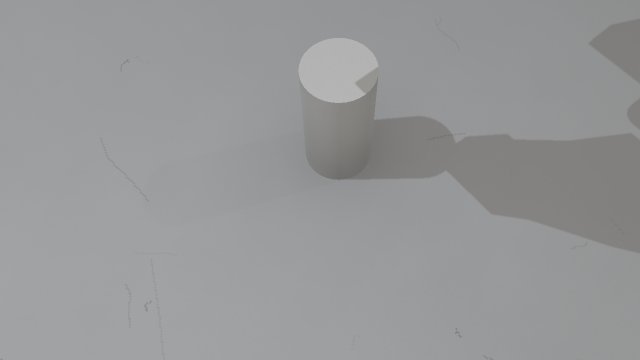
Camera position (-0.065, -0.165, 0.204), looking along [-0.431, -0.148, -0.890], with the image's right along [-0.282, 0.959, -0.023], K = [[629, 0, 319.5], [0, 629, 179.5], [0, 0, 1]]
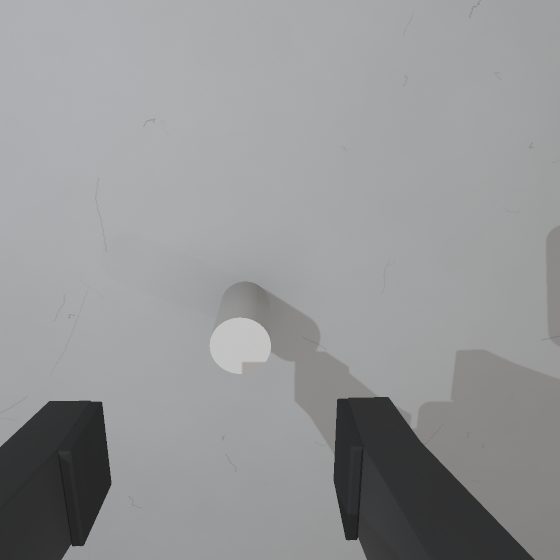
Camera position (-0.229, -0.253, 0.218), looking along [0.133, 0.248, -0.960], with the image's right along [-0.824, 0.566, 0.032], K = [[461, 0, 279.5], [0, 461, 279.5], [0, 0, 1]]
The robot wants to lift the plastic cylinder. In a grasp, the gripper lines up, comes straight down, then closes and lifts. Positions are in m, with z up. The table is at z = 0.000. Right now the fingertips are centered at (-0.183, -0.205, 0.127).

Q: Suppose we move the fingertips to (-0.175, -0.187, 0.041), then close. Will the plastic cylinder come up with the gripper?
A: Yes

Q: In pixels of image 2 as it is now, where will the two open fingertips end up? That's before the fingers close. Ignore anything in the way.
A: (189, 357) and (313, 355)

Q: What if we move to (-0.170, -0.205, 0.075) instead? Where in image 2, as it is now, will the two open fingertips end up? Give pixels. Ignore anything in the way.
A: (127, 368) and (281, 367)

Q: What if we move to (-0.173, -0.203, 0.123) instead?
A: (84, 462) and (301, 458)
